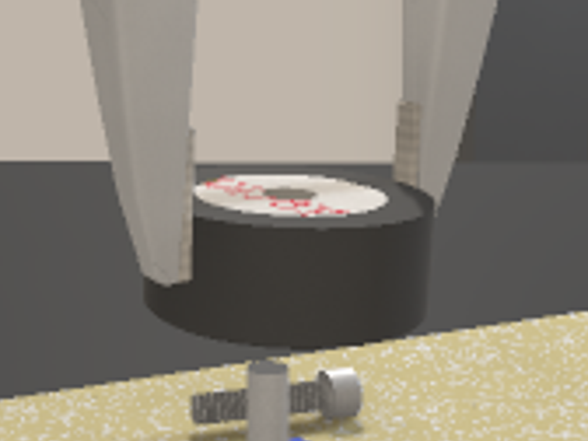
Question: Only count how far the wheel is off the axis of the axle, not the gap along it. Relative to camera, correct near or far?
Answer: Far
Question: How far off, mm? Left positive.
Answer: -3 mm
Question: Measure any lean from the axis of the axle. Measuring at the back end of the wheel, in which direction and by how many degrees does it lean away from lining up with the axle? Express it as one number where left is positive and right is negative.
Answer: -2°
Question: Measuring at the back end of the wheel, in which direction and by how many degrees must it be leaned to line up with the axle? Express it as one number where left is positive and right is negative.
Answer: +2°
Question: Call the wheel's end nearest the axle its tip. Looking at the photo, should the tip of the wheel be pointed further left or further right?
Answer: It should be pointed further right.
